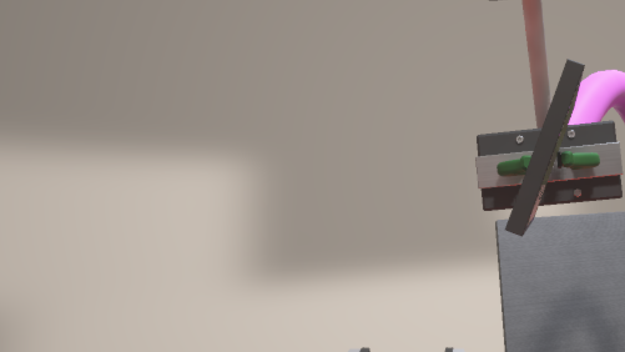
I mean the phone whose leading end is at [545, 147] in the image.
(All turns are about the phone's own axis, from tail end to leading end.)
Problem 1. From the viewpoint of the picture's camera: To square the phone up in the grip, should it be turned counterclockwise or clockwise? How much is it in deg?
counterclockwise, 26°
